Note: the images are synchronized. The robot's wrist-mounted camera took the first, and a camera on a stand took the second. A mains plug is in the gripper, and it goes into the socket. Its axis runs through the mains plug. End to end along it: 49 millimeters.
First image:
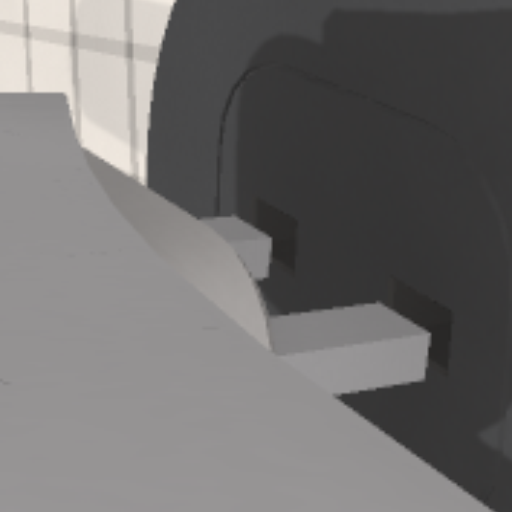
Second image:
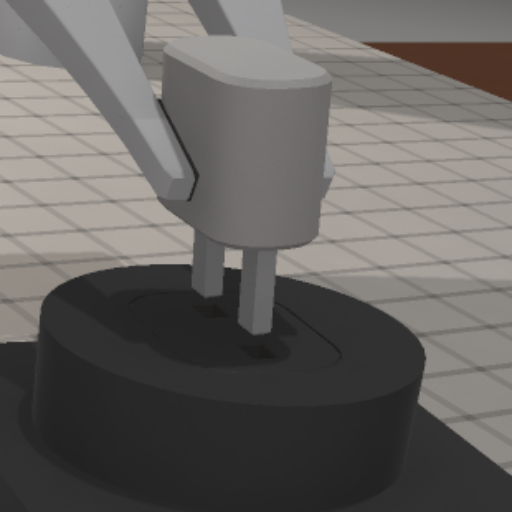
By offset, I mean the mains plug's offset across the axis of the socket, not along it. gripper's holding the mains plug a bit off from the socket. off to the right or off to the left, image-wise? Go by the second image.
to the left

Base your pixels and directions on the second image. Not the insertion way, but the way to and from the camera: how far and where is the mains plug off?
1.8 mm too far from the camera

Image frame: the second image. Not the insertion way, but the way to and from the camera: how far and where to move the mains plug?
1.8 mm closer to the camera

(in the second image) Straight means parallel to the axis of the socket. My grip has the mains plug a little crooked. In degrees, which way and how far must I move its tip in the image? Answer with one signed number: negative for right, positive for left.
4°

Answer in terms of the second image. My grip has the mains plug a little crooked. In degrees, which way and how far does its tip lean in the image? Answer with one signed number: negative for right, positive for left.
-4°

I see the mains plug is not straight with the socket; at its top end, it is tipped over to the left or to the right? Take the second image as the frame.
It is tipped to the left.
